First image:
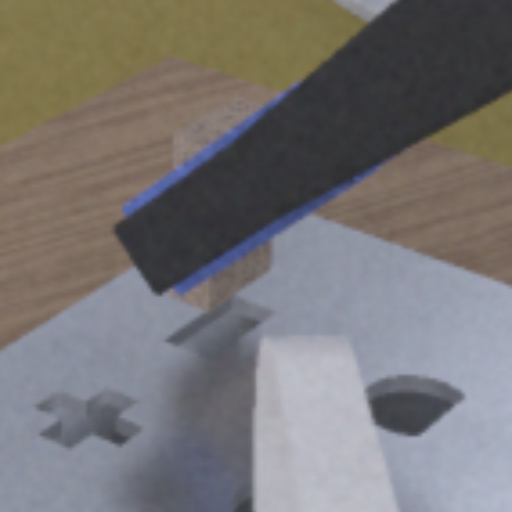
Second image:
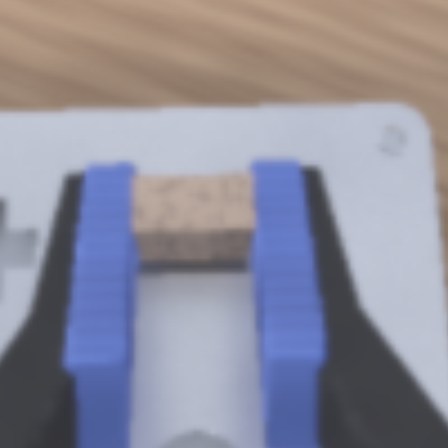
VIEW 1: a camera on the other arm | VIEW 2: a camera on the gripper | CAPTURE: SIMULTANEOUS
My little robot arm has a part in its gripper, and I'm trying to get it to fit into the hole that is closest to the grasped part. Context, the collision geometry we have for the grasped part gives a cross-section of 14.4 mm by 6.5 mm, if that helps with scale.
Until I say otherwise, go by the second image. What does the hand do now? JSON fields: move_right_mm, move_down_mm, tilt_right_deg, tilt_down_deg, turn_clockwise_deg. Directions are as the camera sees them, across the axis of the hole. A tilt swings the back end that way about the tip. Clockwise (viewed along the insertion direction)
{"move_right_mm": -0.2, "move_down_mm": 0.4, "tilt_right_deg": 0, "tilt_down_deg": 0, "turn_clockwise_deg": 0}
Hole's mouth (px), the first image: [220, 326]
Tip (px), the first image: [220, 283]
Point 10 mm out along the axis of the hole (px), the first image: [223, 261]
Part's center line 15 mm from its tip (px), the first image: [224, 183]
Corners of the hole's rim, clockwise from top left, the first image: [163, 340], [231, 294], [276, 312], [209, 359]
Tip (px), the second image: [194, 233]
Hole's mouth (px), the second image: [192, 244]
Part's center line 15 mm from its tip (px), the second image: [193, 214]
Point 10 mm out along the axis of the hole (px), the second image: [192, 233]
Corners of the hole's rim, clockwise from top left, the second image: [136, 217], [248, 214], [250, 272], [136, 275]
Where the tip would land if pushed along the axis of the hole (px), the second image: [194, 241]
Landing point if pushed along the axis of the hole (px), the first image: [218, 324]
